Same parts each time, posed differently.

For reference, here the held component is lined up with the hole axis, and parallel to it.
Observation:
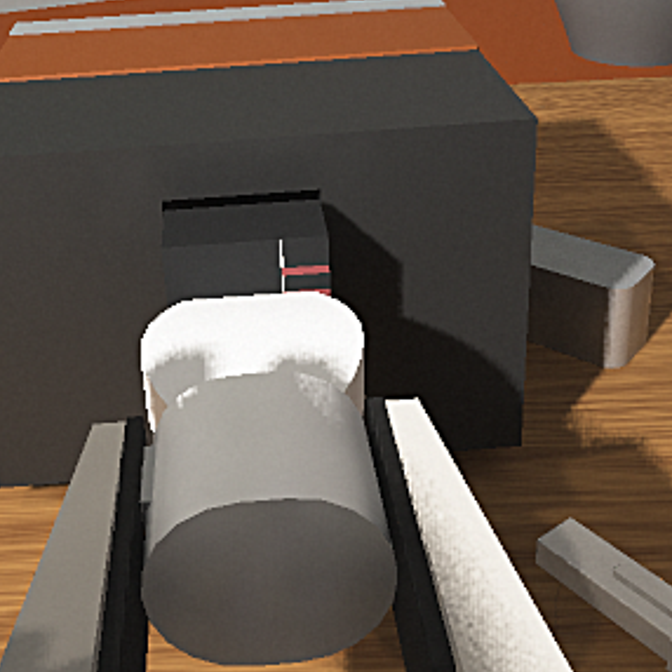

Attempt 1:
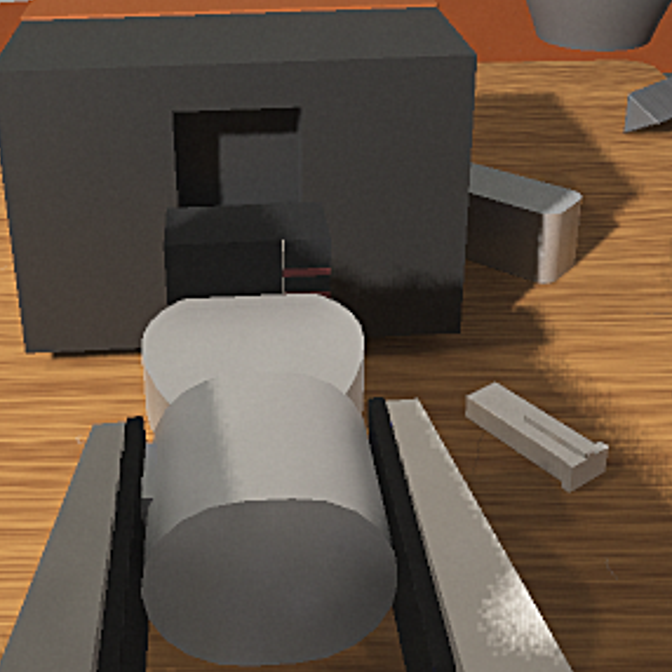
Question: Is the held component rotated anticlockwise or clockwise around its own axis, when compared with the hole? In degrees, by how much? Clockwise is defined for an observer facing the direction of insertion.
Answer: 0°

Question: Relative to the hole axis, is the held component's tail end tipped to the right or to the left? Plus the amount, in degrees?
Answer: 0°

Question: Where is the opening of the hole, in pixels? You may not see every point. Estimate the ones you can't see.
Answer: [238, 169]

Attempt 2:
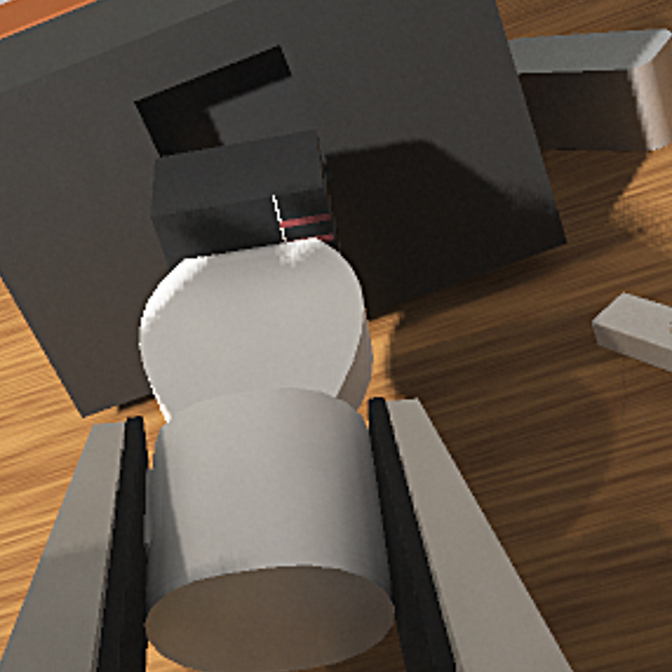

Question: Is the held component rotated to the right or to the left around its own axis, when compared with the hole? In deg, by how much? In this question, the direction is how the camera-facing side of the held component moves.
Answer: 9° right

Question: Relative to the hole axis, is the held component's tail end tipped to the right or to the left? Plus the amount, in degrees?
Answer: 2° left

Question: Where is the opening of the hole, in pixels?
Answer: [235, 140]

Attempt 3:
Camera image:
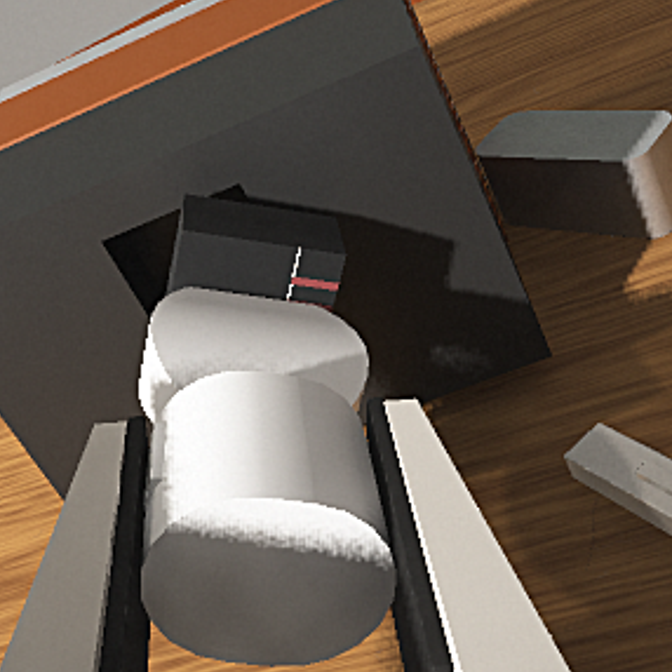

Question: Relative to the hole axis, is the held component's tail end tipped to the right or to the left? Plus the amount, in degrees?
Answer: 3° right

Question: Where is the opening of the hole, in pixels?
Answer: [204, 273]

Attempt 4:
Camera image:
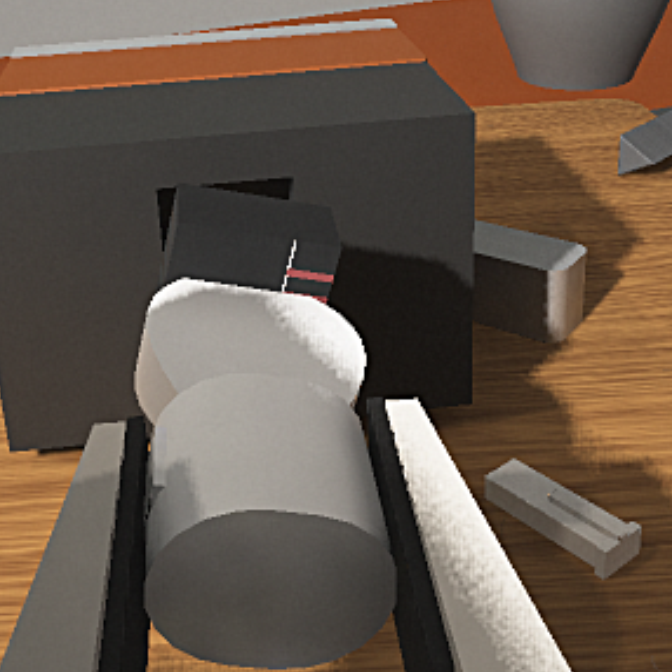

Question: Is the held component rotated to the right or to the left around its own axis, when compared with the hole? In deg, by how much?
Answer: 15° right

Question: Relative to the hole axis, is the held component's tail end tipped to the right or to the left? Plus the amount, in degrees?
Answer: 2° left

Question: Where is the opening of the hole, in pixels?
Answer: [229, 245]
